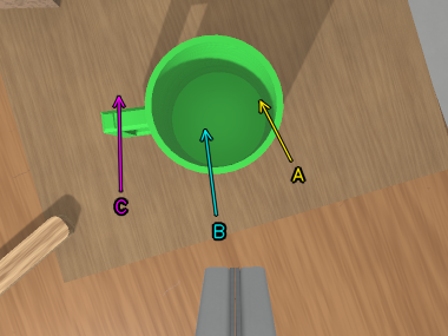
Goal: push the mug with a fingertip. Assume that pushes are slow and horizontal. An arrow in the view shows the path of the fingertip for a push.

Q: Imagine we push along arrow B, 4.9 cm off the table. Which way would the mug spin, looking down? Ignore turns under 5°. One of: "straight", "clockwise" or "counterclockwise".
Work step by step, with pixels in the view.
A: The push goes from [216, 215] to [205, 130].
In the view, it goes mostly up.
The center of mass is at [207, 115].
The push's line passes through the center of mass.
Pushing up, through the center of mass, slides it with almost no turn.
Answer: straight
